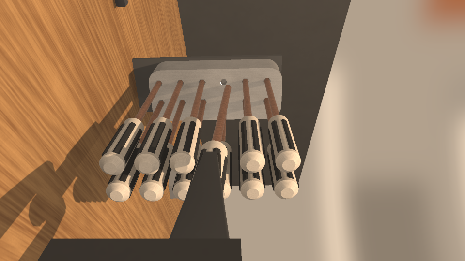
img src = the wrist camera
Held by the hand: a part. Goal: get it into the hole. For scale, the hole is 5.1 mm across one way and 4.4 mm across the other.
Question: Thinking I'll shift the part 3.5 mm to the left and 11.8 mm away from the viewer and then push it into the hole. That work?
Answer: No. Swing the part's tail end 3° to the right, pivoting on its tip. Then make that move, and slide it straight in.
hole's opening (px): (223,82)
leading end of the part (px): (228,87)
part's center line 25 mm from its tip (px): (224,101)
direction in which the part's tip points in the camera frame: [0.07, -0.48, 0.88]
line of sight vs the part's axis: 21°
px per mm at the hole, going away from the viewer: 1.2
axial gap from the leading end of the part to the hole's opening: 43.8 mm
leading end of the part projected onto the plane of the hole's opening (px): (228,68)
